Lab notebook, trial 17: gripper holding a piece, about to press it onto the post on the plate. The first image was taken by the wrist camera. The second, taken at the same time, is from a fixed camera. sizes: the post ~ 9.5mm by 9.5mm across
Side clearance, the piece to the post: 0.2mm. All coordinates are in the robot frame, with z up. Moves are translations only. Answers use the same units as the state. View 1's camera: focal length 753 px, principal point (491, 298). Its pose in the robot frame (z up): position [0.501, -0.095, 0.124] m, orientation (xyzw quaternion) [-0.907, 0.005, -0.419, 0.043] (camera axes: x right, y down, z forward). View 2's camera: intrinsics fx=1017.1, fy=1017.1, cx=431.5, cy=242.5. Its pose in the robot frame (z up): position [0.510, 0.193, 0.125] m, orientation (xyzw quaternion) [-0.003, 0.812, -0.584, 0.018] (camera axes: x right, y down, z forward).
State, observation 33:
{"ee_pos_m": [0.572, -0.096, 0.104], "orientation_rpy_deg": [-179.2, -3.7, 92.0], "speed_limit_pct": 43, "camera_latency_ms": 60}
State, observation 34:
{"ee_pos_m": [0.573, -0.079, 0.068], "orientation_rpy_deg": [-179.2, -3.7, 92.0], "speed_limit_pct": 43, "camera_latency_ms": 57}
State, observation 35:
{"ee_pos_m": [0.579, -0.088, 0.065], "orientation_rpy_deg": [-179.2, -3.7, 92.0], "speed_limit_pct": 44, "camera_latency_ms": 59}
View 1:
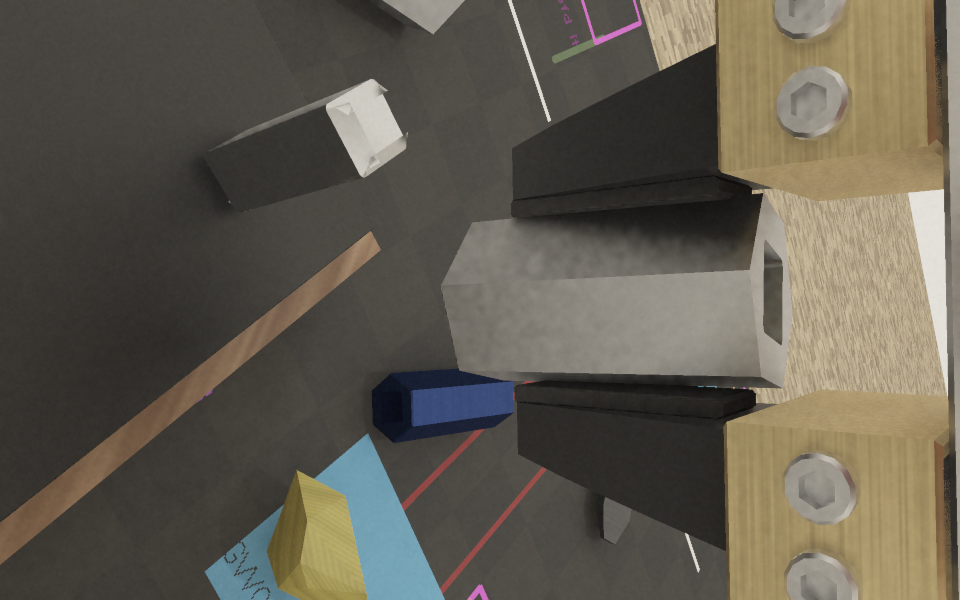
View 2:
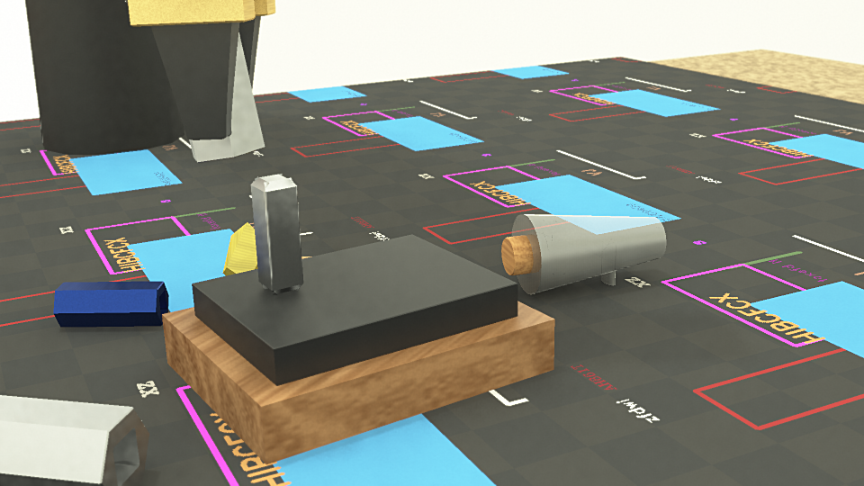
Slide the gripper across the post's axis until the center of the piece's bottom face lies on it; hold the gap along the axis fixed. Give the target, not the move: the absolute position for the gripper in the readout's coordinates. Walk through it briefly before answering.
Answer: Now at [0.579, -0.088, 0.065]
Move by [-0.016, 0.022, 0.000]
x: 0.579 - 0.016 = 0.563
y: -0.088 + 0.022 = -0.066
z: 0.065 + 0.000 = 0.065
Final answer: [0.563, -0.066, 0.065]
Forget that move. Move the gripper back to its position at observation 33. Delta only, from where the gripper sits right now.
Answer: [-0.007, -0.008, 0.039]
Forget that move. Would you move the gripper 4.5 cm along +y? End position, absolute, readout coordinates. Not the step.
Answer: [0.579, -0.043, 0.065]
